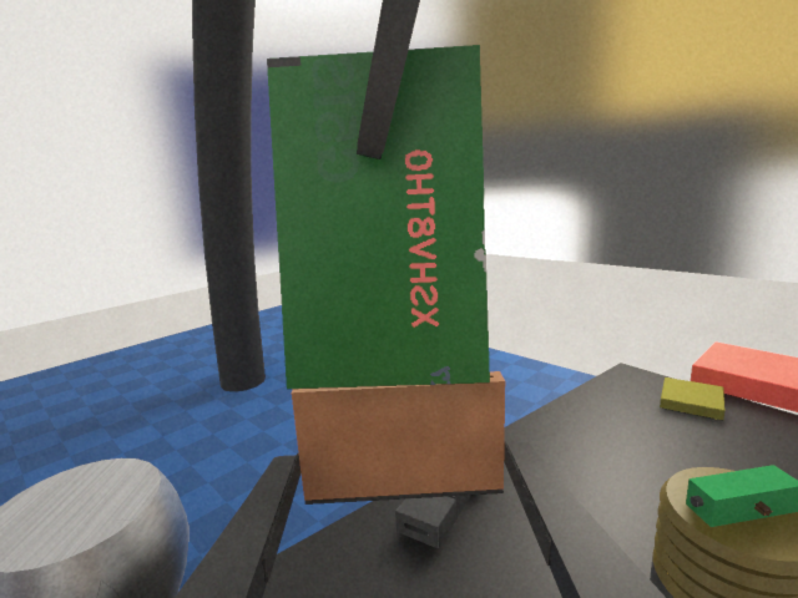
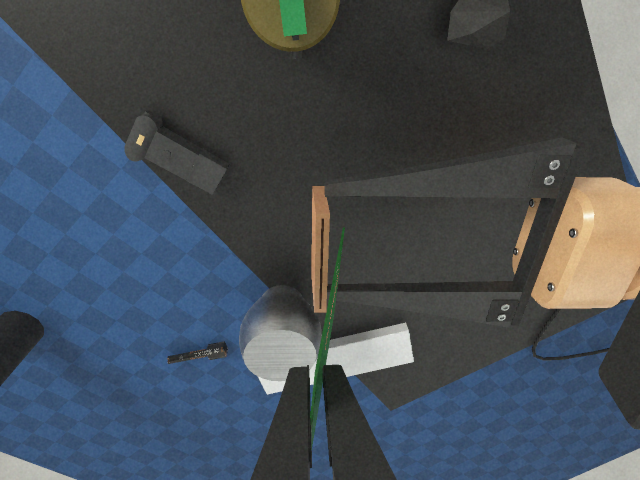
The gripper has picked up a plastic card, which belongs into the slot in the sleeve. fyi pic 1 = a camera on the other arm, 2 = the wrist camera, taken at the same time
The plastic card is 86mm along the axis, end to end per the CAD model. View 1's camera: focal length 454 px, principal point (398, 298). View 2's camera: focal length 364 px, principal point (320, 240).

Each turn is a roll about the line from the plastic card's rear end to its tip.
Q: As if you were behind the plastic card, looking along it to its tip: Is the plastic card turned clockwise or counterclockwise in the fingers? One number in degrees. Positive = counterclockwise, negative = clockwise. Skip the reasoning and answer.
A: -6.3

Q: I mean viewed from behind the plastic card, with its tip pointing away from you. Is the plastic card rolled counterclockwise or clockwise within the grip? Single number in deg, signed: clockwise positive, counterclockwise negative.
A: 6.3

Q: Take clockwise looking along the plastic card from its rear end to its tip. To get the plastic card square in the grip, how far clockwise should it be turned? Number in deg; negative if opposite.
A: -6.3
